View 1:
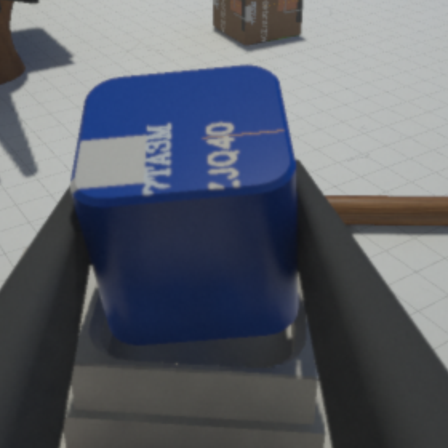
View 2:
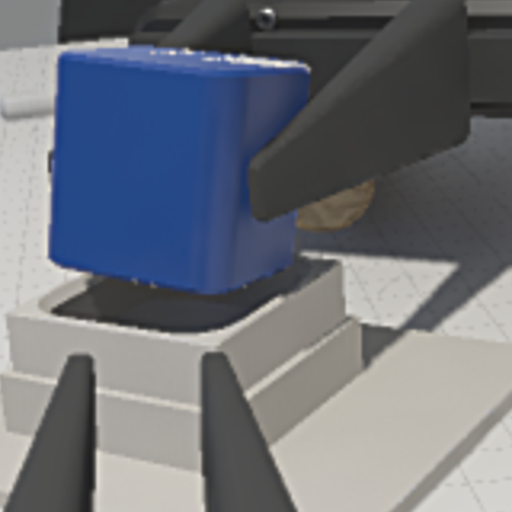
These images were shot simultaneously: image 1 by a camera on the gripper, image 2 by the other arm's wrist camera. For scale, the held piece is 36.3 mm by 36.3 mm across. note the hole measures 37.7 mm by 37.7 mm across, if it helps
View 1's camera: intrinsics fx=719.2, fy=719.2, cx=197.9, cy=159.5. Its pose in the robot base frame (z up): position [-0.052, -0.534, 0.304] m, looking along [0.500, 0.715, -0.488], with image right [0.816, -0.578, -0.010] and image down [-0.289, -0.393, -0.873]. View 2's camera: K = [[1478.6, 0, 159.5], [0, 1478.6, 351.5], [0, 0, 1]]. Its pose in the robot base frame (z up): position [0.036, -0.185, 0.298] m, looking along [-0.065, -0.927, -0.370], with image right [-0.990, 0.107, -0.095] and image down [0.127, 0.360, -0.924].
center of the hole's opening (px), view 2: (176, 285)
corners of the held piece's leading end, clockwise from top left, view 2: (40, 264), (135, 237), (296, 265), (214, 297)
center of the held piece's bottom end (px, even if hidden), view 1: (201, 269)
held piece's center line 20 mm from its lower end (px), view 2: (179, 154)
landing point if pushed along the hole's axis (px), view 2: (173, 287)
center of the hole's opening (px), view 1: (201, 290)

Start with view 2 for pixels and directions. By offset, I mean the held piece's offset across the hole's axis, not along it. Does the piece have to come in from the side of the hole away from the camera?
No

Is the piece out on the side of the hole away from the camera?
No
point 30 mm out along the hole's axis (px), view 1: (200, 162)
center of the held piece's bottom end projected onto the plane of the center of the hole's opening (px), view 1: (201, 286)
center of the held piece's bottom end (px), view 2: (171, 265)

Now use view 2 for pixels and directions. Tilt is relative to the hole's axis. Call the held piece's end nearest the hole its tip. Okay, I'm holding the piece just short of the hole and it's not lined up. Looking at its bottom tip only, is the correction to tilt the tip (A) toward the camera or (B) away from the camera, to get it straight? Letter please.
B

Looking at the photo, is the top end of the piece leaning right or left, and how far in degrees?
Right, 9°

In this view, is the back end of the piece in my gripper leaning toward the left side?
No
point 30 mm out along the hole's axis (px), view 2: (161, 124)
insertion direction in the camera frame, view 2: [0.09, 0.92, 0.37]
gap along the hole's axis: 4.3 mm
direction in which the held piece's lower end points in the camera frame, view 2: [-0.07, 0.96, 0.27]
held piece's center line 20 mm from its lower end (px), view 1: (191, 197)
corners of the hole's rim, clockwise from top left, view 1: (127, 233), (292, 240), (297, 362), (91, 350)

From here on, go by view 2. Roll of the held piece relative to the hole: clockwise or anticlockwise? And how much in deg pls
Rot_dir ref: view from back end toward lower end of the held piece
6° anticlockwise

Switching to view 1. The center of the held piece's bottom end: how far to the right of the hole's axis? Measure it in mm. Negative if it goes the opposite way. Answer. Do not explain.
0.0
